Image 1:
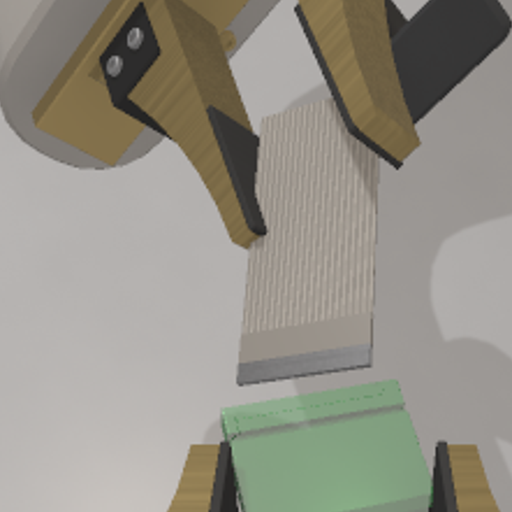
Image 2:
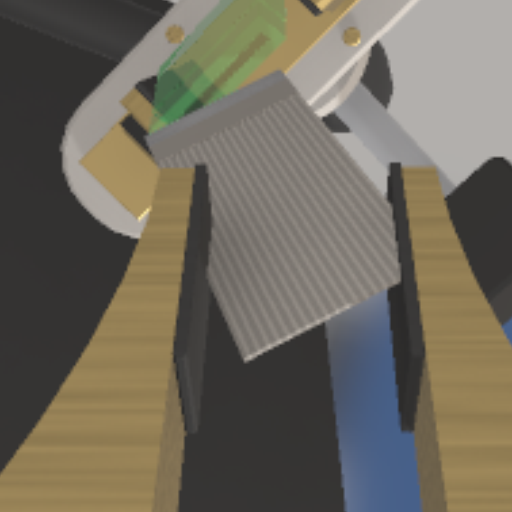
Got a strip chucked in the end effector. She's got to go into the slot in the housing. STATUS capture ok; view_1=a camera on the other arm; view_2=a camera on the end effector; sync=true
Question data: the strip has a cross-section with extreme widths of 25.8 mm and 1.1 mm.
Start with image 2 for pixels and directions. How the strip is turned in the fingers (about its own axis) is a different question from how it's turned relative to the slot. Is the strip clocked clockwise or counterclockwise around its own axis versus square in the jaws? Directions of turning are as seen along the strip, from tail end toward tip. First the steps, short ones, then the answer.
Across its tip, its midline runs from (145, 139) to (280, 71)
Square in the fingers, that would run from (138, 116) to (285, 94)
So it's rolled about 20° counterclockwise
Answer: counterclockwise

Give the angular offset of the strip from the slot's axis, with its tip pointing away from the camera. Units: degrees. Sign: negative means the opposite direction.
9

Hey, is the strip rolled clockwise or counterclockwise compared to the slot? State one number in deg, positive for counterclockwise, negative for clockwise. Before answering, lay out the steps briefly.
Across its tip, its midline runs from (145, 139) to (280, 71)
Matched to the slot, that would run from (169, 163) to (259, 44)
So it's rolled about 29° clockwise
Answer: -29
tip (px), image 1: (301, 375)
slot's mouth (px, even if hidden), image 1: (309, 403)
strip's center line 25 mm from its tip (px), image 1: (309, 253)
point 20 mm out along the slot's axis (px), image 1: (283, 311)
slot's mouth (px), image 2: (214, 87)
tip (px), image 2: (213, 105)
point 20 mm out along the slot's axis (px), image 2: (210, 153)
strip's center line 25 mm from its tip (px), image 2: (255, 173)
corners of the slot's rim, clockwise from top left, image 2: (260, 33), (267, 39), (173, 136), (166, 132)
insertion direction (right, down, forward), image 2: [-0.02, -0.67, 0.75]
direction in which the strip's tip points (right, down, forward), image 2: [-0.32, -0.54, 0.78]
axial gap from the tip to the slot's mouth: 5.8 mm
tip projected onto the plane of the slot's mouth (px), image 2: (214, 87)
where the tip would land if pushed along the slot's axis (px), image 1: (309, 403)

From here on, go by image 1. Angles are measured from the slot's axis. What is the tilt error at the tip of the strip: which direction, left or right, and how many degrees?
Left, 18°

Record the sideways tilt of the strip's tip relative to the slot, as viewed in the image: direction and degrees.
Left, 18°
